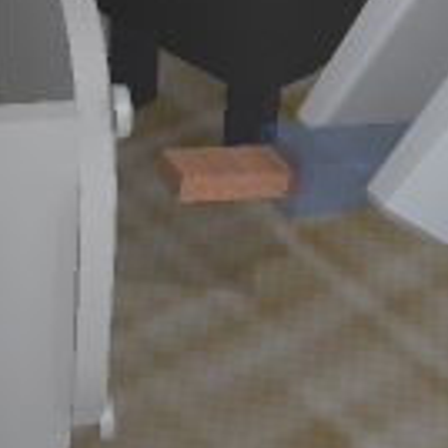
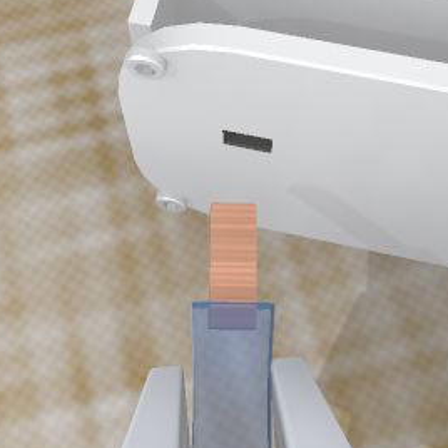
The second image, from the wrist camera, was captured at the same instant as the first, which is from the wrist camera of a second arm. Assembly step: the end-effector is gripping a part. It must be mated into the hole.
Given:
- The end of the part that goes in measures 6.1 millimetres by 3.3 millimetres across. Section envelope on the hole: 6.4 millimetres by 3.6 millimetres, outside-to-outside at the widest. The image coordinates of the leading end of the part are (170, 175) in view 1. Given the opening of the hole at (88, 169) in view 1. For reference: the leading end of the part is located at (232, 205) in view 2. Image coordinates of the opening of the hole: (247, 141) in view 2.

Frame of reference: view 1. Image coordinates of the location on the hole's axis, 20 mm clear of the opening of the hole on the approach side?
(265, 158)
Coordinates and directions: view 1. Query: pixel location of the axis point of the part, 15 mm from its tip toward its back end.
(286, 170)
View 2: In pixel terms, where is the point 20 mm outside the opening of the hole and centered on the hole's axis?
(214, 274)
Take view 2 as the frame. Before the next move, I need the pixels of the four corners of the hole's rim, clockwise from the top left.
(224, 131), (270, 140), (269, 152), (225, 143)
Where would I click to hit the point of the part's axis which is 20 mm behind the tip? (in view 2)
(231, 355)
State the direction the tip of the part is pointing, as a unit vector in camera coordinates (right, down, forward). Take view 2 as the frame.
[0.01, -0.96, 0.28]
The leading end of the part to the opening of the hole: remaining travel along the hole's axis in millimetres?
9.3 mm
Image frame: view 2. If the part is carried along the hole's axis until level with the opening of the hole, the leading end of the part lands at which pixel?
(247, 146)
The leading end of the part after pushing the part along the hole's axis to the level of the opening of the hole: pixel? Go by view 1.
(87, 180)
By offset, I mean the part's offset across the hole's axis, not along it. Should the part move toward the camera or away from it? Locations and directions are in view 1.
toward
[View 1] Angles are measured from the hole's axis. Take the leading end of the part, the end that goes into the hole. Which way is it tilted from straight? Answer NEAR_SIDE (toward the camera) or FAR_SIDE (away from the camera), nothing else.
NEAR_SIDE
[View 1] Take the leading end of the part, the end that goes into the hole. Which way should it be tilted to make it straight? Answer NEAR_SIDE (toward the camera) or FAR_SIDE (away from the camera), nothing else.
FAR_SIDE
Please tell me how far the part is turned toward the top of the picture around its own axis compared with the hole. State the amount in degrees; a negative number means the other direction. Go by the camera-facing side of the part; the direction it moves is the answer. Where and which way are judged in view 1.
6
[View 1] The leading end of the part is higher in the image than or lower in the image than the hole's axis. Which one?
Lower
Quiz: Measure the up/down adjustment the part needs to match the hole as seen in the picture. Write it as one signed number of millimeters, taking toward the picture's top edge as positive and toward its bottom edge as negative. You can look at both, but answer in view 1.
+1.2 mm
